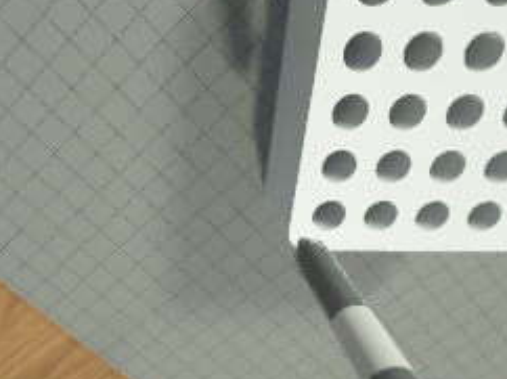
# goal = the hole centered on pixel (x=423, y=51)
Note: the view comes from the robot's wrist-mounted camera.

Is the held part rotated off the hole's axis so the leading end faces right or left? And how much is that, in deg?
1° left
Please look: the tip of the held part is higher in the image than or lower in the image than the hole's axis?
Lower
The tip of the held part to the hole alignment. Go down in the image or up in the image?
Up
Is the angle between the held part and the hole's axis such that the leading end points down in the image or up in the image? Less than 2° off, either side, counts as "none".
none
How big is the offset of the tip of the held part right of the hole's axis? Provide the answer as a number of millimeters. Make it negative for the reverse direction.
-24.7
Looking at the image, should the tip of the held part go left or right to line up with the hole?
Right
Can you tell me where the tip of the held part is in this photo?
(302, 240)
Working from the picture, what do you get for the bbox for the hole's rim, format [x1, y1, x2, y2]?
[403, 31, 443, 71]
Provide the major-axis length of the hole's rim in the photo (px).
46
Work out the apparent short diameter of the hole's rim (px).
35
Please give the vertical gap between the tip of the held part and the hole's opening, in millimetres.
13.3
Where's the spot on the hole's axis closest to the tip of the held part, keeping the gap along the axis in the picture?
(453, 60)
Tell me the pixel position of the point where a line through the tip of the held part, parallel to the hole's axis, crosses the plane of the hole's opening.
(288, 217)
